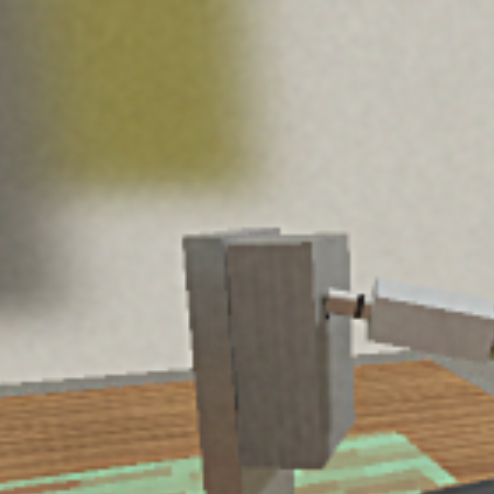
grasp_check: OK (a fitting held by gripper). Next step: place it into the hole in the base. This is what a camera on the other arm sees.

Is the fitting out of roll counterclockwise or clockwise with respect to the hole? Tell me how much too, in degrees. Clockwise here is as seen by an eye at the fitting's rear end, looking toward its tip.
Can't tell exactly from this view: somewhere between 0 degrees and 62 degrees counterclockwise. A closer look or another angle would help.
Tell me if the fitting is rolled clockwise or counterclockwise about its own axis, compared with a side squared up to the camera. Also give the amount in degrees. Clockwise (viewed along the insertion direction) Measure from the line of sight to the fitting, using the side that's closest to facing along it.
Hard to tell from this view: somewhere between 25 degrees clockwise and 37 degrees counterclockwise. I'd look again from closer, or from another side.
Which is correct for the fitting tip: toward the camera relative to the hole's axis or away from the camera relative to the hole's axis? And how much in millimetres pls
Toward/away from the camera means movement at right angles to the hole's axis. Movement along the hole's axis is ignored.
Unclear from this view: probably between 9.0 mm toward and 4.0 mm away. I'd look again from closer, or from another side.
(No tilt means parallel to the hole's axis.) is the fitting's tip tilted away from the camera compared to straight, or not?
no
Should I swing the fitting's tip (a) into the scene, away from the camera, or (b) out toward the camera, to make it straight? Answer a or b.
a
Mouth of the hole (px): (327, 305)
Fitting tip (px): (326, 300)
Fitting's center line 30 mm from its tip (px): (468, 327)
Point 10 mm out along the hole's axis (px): (374, 306)
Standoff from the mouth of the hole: 0.9 mm
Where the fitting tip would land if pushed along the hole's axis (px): (322, 300)
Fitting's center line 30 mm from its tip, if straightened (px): (475, 301)
